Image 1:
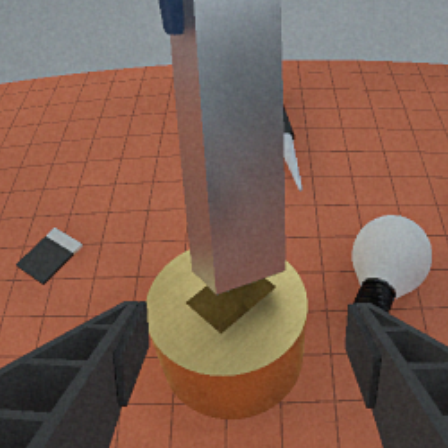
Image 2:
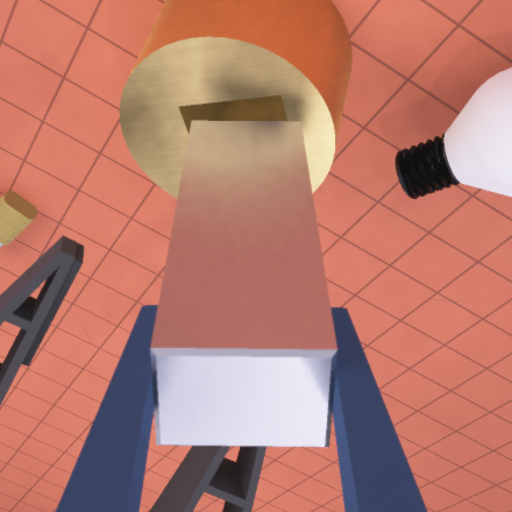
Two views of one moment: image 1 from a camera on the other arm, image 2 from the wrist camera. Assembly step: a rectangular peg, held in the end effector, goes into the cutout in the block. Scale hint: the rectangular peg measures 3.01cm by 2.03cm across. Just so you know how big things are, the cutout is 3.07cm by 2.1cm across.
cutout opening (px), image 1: (231, 294)
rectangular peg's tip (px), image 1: (238, 272)
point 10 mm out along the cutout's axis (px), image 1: (229, 279)
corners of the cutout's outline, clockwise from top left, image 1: (185, 302), (240, 258), (276, 286), (221, 334)
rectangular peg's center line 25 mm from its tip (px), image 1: (235, 213)
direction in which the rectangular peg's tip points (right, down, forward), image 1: [0.03, 0.85, 0.53]
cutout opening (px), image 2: (238, 131)
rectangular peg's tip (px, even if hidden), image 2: (245, 155)
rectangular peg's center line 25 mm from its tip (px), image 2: (245, 190)
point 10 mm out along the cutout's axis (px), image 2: (231, 153)
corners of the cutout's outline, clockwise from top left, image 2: (178, 106), (280, 95), (296, 155), (199, 163)
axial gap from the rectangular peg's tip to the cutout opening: 10.7 mm
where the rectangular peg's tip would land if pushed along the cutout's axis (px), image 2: (253, 131)
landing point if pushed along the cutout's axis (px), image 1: (240, 289)

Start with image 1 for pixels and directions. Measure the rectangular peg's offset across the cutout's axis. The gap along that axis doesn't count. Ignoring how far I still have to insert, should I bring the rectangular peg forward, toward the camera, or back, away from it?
I should bring it forward.

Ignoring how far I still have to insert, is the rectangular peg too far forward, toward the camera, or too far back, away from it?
It's too far back.

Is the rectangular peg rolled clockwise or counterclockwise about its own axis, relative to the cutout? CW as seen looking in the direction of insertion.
clockwise

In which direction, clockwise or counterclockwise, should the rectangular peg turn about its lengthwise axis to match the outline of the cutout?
counterclockwise

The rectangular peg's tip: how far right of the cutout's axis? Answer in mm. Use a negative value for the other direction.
3.8

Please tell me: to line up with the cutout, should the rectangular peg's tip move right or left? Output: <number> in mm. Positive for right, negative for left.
-3.8

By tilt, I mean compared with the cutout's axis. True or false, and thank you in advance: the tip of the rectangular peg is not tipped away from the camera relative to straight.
True

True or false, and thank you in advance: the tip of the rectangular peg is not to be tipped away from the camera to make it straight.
False

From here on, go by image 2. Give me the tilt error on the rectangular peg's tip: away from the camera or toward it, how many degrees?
Away from the camera, 21°

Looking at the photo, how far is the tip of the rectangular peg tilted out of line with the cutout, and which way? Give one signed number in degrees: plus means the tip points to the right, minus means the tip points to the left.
-5°

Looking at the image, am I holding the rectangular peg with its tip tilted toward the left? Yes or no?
Yes

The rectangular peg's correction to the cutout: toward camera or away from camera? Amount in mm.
Away from camera, 1.6 mm.

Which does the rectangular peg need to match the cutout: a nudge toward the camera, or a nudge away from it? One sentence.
It needs a nudge away from the camera.
